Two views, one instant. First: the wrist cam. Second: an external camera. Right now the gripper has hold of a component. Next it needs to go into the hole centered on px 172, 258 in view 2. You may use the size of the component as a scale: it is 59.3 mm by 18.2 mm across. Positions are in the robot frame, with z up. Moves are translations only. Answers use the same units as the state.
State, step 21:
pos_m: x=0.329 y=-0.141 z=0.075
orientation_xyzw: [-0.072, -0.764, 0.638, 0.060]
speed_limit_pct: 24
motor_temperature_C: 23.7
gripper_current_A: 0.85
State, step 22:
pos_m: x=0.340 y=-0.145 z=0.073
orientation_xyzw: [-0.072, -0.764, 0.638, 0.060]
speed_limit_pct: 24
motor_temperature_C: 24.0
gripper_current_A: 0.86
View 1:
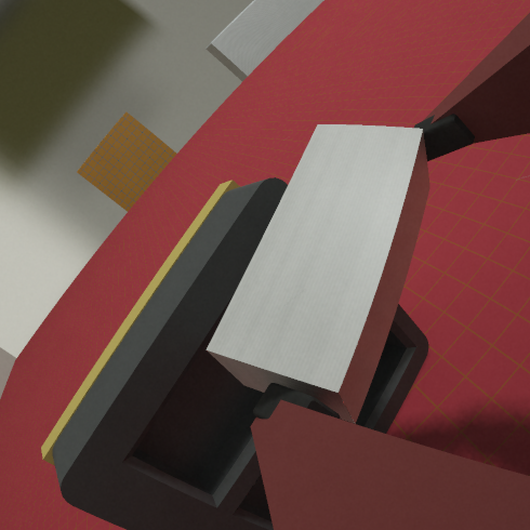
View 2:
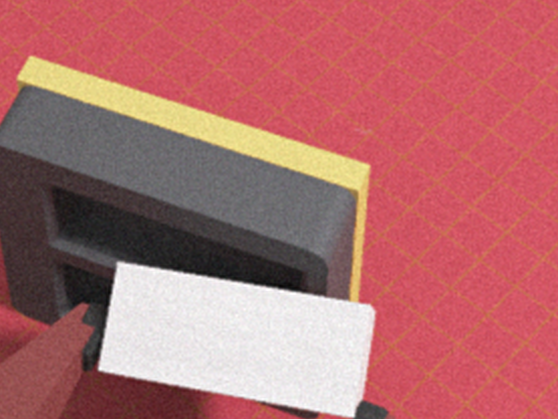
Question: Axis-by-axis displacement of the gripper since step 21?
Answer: x=0.011 y=-0.004 z=-0.002
